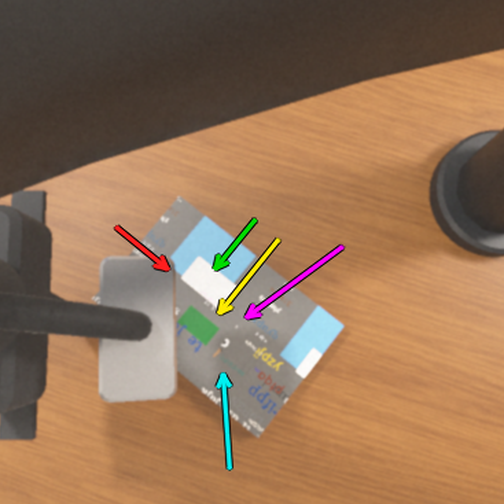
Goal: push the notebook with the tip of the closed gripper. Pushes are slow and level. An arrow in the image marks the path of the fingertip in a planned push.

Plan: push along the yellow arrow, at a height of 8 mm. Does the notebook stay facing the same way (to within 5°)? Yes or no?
Yes
